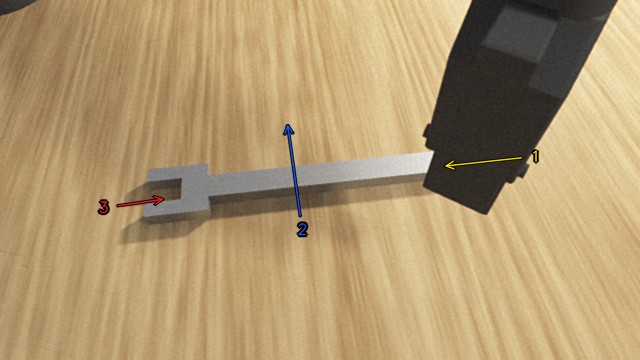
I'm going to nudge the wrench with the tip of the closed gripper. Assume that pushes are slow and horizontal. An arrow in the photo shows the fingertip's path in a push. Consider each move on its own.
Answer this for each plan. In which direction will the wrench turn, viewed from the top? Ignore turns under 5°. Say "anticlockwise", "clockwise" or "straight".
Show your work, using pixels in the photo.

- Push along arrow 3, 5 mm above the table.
Center of mass: (290, 181)
Path: (117, 205) to (162, 199)
The line of the push goes through the center of mass.
That leaves almost no lever to turn it.
Answer: straight

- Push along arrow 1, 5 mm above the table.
Center of mass: (290, 181)
Path: (521, 157) to (446, 165)
Looking along the push, its line passes 2 mm left of the center of mass.
That leaves almost no lever to turn it.
Answer: straight
